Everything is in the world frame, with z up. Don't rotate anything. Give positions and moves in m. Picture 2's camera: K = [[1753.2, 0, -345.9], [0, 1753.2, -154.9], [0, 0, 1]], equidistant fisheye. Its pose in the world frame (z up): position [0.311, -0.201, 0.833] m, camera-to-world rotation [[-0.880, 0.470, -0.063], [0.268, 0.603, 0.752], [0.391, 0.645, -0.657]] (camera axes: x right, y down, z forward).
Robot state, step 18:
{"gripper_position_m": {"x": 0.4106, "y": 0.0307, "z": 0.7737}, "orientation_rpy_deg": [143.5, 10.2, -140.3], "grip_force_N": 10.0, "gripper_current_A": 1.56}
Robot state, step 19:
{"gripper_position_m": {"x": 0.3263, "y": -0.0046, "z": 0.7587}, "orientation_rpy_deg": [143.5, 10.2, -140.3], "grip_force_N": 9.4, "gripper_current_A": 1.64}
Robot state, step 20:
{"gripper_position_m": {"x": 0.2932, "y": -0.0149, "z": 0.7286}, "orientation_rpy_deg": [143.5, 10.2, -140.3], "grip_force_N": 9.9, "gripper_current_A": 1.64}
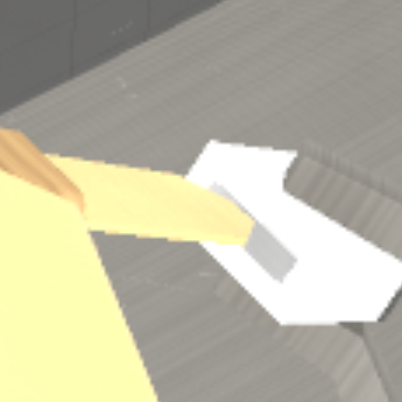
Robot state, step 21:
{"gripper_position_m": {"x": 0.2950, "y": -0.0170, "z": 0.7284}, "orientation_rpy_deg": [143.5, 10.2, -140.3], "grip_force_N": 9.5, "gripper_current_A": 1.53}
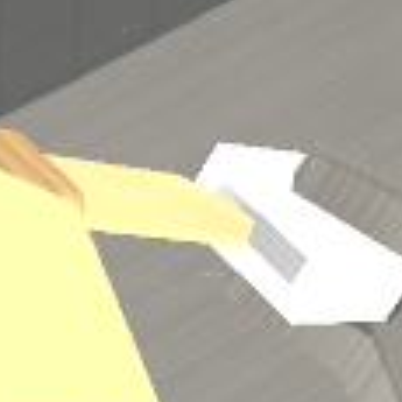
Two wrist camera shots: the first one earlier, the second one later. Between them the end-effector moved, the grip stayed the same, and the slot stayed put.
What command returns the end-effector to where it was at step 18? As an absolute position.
{"x": 0.4106, "y": 0.0307, "z": 0.7737}
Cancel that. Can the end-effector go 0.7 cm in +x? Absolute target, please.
{"x": 0.3020, "y": -0.0170, "z": 0.7284}
